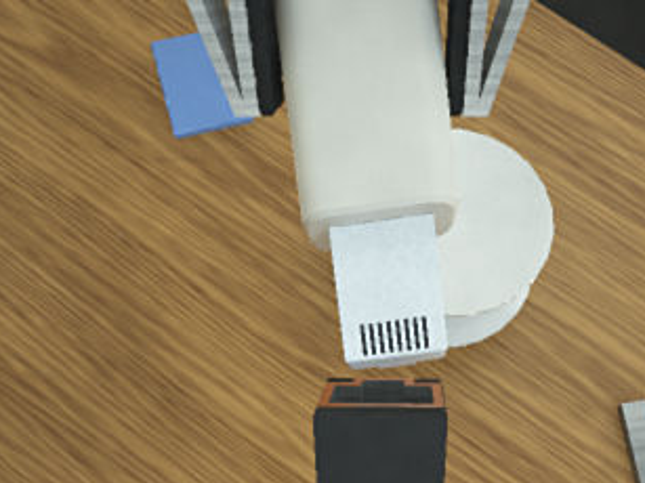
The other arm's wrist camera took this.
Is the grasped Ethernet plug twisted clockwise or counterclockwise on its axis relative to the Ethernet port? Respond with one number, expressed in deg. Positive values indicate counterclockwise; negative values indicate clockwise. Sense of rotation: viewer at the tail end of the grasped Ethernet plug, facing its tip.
1.0
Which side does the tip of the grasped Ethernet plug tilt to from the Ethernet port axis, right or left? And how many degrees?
7.2° right
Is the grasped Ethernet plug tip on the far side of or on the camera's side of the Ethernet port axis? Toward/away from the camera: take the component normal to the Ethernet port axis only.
Far side
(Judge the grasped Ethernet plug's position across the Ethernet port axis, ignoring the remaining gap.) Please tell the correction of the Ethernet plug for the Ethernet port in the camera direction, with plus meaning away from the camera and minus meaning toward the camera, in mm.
-1.9 mm
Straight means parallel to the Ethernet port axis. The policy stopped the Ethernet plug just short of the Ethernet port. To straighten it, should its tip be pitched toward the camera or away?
Its tip should be pitched away from the camera.
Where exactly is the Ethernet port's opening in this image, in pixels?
[382, 394]
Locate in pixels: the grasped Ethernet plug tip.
[397, 360]
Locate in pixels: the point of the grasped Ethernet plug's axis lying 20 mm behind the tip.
[376, 184]
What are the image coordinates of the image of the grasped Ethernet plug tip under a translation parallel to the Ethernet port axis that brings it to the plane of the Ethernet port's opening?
[396, 389]
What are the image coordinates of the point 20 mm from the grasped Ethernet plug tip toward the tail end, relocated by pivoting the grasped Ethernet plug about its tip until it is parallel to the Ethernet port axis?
[399, 165]
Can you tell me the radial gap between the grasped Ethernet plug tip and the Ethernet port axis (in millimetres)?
2.6
